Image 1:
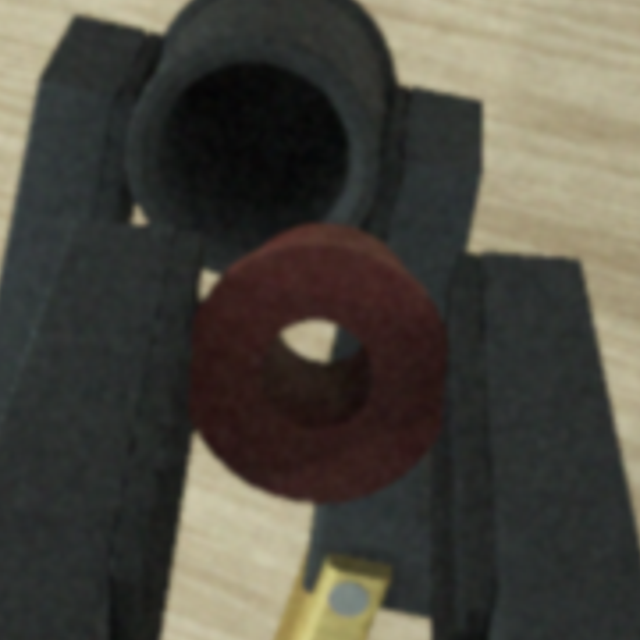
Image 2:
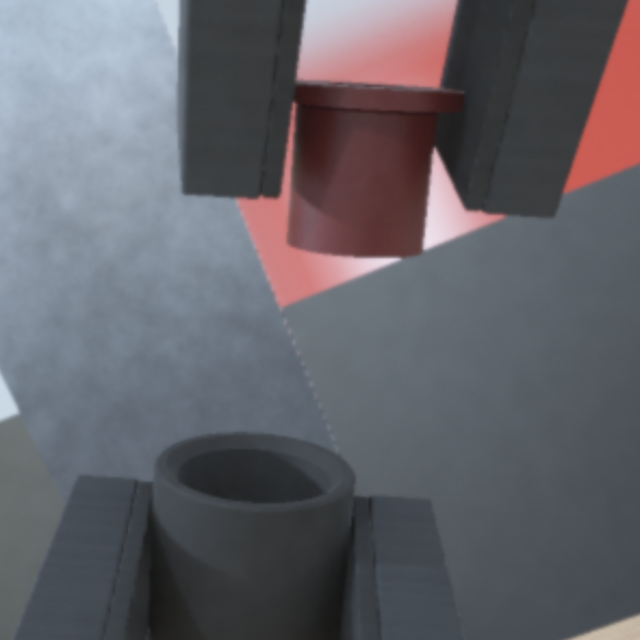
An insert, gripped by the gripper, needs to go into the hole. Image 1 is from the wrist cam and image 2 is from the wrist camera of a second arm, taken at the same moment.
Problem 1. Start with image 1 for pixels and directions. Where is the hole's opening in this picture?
[252, 160]
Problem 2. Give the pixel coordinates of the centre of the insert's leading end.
[326, 311]
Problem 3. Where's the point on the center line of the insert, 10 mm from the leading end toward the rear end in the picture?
[320, 347]
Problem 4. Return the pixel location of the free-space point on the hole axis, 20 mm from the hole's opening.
[234, 218]
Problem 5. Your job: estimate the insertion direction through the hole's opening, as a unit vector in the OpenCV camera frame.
[0.05, -0.26, 0.96]
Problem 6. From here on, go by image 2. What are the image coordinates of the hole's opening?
[255, 466]
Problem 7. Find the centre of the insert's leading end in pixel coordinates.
[354, 246]
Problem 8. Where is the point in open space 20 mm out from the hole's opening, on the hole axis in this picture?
[266, 308]
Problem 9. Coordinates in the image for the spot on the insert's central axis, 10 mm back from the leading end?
[362, 154]
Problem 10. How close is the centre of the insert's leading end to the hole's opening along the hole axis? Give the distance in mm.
28.7 mm
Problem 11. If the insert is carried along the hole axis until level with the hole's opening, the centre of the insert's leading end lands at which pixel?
[331, 483]
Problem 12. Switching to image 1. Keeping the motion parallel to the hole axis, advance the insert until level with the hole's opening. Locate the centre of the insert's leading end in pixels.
[338, 215]
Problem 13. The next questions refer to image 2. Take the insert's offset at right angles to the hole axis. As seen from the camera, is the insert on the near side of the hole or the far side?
near
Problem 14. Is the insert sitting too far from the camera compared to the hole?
No
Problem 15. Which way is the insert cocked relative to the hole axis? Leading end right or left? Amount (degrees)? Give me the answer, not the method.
0.6° right
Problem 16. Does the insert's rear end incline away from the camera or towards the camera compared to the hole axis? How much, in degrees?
2.7° away
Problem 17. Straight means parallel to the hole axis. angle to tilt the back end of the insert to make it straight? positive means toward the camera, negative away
+2.7°
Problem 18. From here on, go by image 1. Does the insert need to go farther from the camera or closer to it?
Closer to the camera, by 3.6 mm.
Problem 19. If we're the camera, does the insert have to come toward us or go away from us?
toward us
